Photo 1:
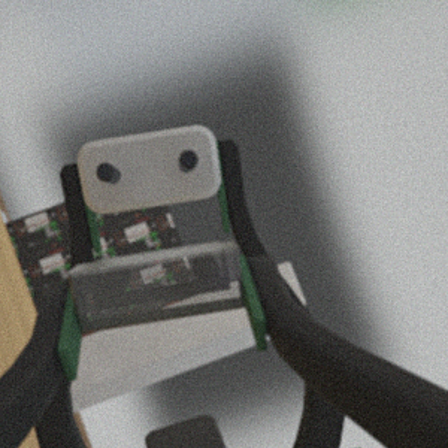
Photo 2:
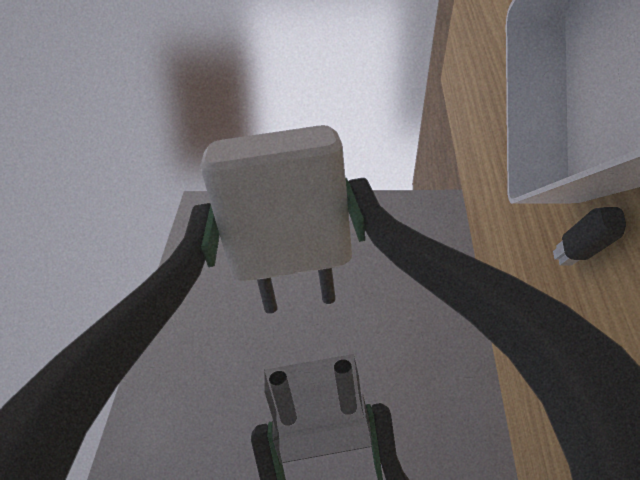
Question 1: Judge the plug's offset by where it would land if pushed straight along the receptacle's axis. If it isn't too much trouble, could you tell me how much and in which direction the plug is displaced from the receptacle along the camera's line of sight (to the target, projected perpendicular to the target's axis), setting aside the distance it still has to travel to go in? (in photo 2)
22 mm away from the camera
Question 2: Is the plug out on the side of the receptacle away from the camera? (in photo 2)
Yes
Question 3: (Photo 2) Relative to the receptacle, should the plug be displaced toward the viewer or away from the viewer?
Toward the viewer
